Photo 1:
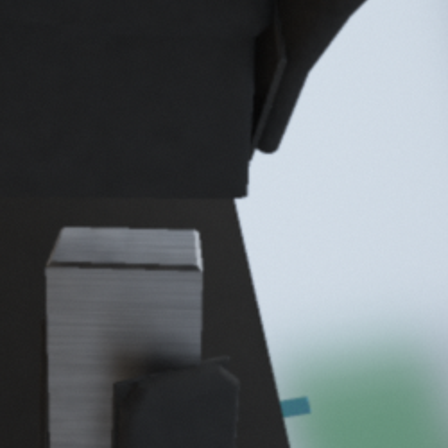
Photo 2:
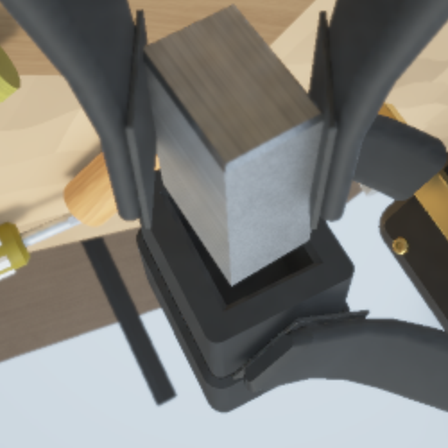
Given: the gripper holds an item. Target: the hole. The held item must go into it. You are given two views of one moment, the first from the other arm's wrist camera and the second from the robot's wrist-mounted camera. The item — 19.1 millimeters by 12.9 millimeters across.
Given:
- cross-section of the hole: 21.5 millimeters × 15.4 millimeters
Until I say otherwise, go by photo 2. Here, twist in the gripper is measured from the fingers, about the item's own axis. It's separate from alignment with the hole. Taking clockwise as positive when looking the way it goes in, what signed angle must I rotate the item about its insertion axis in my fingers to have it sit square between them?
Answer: 32°
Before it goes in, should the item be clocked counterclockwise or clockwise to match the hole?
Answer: clockwise
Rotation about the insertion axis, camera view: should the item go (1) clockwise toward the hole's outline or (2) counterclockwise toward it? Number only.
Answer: 1
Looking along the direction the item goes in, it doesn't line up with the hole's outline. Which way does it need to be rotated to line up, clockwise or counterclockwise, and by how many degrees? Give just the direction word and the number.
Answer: clockwise 5
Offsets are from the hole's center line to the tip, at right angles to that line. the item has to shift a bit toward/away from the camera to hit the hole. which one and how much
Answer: away, 3.5 mm
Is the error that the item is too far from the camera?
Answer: No
